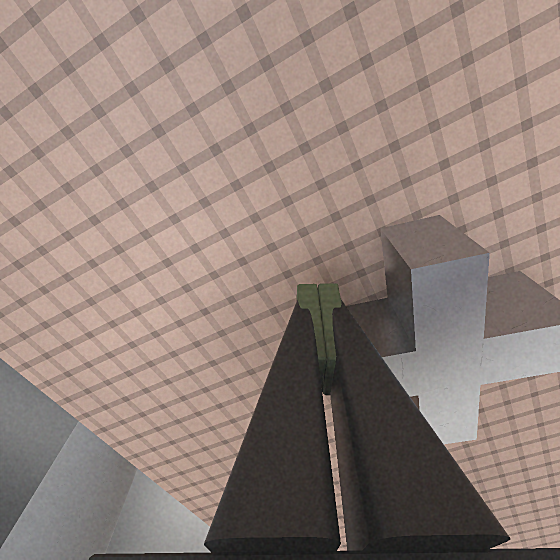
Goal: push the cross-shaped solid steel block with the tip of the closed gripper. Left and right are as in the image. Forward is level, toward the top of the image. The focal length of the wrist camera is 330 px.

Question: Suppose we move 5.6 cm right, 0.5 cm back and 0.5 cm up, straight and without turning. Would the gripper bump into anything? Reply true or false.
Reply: true

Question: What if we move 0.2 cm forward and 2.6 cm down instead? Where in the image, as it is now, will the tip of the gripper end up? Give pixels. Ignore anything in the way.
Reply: (309, 262)

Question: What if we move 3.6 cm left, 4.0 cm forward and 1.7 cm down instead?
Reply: (200, 162)

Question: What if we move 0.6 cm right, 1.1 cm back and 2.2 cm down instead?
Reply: (324, 296)

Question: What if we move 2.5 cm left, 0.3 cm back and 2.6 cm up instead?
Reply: (225, 369)

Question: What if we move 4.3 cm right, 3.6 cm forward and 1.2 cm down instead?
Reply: (462, 179)
